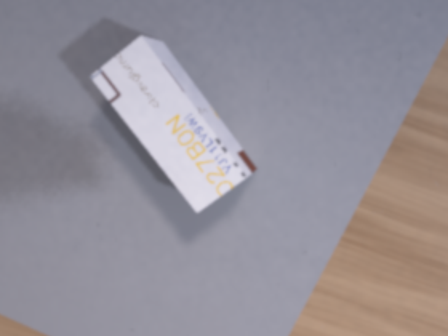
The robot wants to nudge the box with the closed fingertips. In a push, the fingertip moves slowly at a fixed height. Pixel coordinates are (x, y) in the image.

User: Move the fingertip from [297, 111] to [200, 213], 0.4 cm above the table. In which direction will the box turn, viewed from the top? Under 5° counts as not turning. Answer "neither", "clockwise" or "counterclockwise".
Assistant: clockwise
